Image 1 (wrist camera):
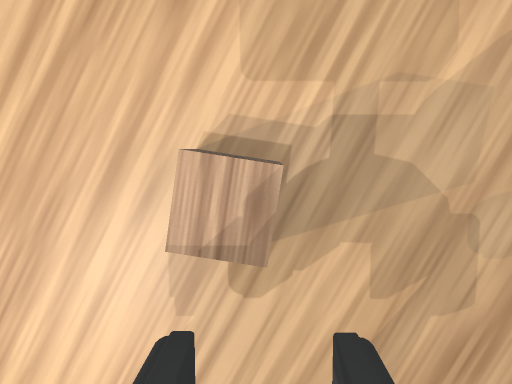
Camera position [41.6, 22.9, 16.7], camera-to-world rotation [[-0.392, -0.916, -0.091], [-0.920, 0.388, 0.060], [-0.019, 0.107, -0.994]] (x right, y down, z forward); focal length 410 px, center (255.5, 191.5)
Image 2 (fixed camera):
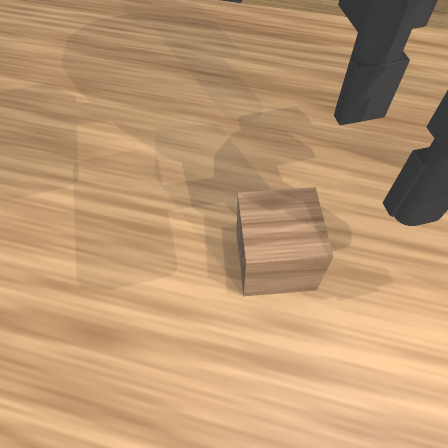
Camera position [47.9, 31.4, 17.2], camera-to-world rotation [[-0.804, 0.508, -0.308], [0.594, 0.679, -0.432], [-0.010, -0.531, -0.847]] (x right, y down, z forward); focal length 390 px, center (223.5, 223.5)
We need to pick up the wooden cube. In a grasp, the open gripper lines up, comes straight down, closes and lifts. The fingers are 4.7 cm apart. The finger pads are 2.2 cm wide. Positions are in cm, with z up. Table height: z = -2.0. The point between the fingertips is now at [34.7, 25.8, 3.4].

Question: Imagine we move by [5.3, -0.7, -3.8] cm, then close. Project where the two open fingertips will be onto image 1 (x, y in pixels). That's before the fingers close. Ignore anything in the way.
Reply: [173, 201] and [284, 201]

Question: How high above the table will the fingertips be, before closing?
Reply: 1.5 cm

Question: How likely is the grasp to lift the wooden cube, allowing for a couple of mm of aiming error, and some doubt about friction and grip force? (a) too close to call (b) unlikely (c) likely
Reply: c

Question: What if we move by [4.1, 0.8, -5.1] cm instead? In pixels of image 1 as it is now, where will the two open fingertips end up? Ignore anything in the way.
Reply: [160, 234] and [263, 234]

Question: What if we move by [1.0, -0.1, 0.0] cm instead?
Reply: [186, 339] and [324, 340]
